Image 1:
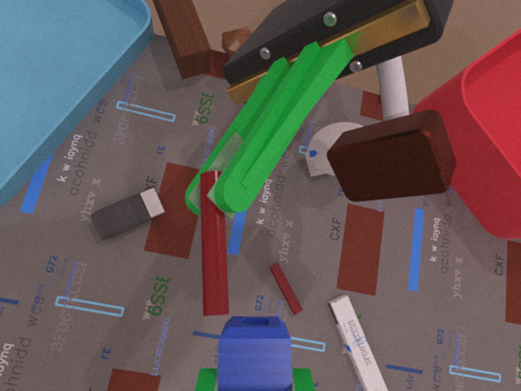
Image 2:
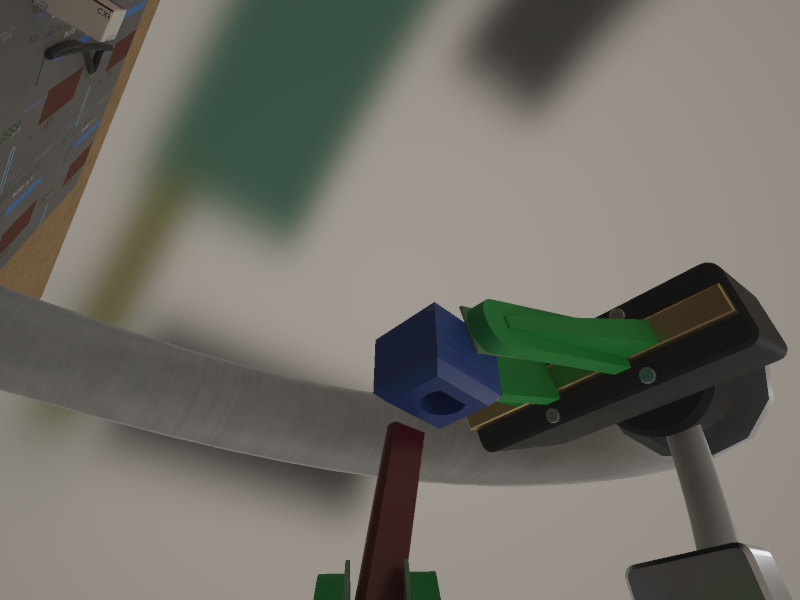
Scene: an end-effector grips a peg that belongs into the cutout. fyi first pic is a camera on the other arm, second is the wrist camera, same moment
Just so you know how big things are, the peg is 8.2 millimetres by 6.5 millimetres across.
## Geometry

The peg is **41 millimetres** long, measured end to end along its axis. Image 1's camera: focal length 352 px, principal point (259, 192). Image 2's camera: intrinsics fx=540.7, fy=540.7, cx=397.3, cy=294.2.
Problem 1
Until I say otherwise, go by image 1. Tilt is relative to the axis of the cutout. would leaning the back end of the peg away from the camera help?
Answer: no

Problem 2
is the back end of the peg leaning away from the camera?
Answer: yes

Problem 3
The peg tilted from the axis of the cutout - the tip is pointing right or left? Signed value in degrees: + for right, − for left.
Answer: 4

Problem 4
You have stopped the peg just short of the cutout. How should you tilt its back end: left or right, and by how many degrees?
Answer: Right, 4°

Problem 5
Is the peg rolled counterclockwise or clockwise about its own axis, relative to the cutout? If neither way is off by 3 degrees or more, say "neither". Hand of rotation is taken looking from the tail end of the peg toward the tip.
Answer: counterclockwise
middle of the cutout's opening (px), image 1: (258, 321)
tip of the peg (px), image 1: (218, 314)
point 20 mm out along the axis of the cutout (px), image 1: (258, 248)
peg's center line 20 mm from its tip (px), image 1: (215, 242)
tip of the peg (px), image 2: (405, 431)
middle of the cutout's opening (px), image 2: (442, 403)
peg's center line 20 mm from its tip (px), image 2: (390, 525)
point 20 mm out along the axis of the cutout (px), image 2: (448, 501)
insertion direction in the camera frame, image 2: [0.01, -0.74, 0.67]
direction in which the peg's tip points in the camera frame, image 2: [0.15, -0.70, 0.70]
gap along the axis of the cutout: 0.0019 m
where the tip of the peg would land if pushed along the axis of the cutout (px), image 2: (405, 423)
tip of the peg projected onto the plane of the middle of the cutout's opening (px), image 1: (217, 321)
